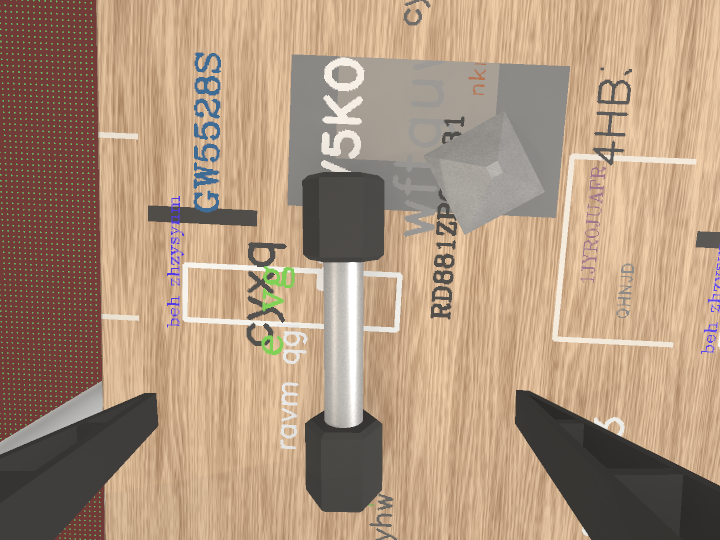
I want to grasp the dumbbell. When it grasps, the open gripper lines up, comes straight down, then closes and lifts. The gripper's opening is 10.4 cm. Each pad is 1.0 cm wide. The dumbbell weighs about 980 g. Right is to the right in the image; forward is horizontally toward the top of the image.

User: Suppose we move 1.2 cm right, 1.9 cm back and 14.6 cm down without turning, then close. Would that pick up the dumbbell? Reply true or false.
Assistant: true

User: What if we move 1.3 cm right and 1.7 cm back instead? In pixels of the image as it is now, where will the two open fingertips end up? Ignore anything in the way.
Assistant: (203, 464) and (557, 462)

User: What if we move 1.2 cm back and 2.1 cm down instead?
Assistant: (187, 416) and (493, 414)

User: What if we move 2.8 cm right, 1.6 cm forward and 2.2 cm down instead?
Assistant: (268, 338) and (581, 335)

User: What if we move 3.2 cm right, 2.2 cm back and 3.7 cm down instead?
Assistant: (289, 426) and (566, 424)
